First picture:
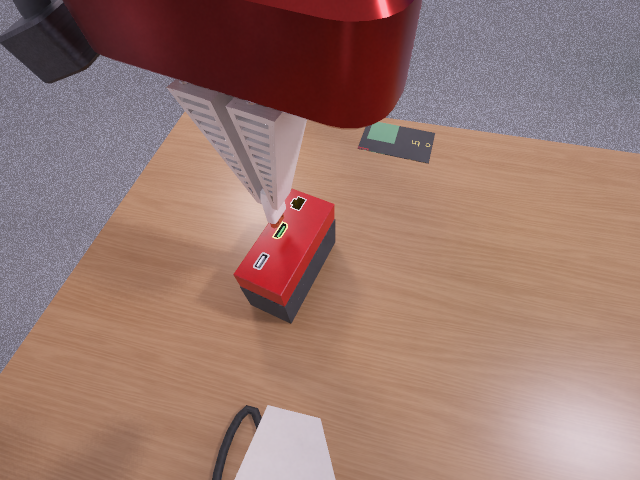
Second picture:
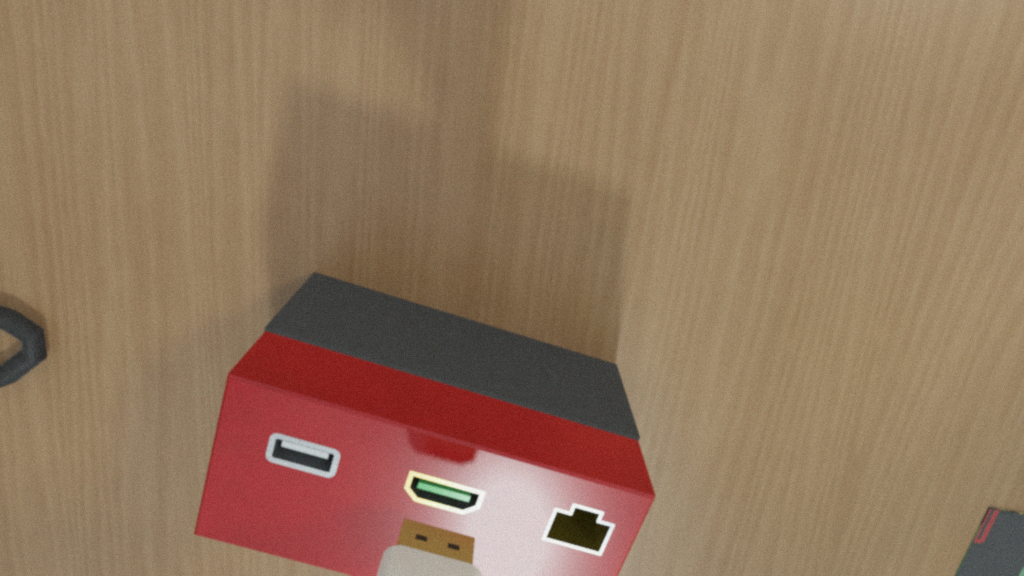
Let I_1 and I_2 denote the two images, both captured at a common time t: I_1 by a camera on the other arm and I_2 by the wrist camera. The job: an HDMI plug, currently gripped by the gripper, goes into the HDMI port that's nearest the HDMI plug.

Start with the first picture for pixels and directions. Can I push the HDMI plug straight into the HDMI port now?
Yes. It's lined up and straight, so push it straight in.
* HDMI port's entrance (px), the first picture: (281, 230)
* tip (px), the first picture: (278, 221)
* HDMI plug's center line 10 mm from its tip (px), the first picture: (276, 213)
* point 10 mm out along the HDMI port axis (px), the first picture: (279, 223)
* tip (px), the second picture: (436, 536)
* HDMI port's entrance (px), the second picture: (443, 494)
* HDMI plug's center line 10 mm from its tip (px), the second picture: (430, 574)
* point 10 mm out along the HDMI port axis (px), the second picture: (438, 526)
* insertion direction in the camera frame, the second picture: [0.00, -0.33, 0.94]
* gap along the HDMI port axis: 12.9 mm
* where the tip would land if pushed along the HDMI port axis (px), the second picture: (443, 494)
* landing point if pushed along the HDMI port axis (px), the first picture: (281, 230)
